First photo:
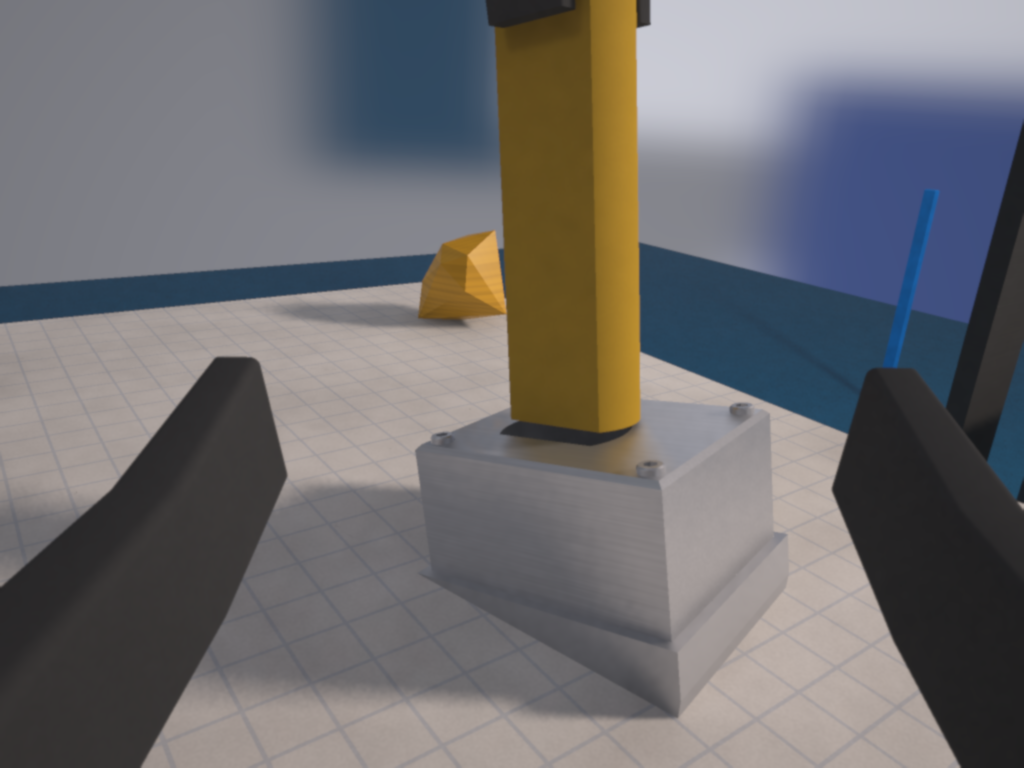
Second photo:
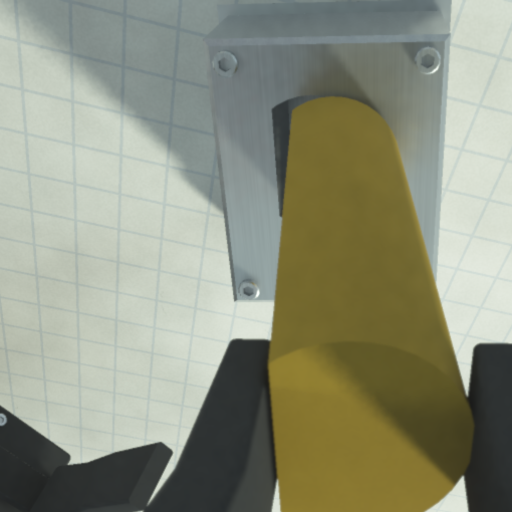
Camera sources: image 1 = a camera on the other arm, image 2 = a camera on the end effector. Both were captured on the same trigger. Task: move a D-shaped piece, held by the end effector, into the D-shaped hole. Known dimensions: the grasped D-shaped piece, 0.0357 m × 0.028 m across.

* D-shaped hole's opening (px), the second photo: (313, 164)

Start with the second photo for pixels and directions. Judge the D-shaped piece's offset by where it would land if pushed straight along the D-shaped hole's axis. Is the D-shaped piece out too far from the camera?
No

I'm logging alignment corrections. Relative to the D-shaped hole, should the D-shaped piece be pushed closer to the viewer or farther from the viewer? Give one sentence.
It should be pushed farther from the viewer.
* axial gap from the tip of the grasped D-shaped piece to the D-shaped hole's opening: 2 mm

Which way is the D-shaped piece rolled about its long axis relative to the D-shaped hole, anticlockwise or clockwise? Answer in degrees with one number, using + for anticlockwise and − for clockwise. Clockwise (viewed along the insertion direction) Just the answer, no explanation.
-0.7
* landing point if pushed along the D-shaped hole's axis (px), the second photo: (333, 163)
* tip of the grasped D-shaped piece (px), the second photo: (332, 165)

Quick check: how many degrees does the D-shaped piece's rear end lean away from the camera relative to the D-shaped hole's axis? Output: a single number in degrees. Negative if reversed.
0.3
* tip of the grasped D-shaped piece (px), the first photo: (574, 418)
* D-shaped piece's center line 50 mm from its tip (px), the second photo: (337, 249)

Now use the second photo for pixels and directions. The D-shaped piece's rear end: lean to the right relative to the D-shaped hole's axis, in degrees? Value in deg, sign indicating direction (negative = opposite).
4.4

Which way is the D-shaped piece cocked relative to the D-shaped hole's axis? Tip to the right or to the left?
left
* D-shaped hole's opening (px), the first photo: (565, 428)
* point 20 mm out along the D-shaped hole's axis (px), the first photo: (558, 356)
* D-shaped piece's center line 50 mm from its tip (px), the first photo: (570, 233)
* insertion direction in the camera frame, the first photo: [0.10, 0.97, 0.22]
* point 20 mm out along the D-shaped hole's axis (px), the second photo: (307, 191)
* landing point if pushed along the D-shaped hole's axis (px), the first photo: (575, 423)
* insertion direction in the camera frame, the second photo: [0.06, -0.56, 0.83]
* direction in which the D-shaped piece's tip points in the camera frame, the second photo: [-0.02, -0.58, 0.82]

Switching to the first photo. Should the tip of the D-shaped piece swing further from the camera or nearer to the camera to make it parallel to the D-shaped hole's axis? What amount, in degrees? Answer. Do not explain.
further, 2.7°

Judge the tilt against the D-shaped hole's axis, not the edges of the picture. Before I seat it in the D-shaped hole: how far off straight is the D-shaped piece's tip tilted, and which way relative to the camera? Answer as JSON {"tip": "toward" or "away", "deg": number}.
{"tip": "toward", "deg": 2.7}
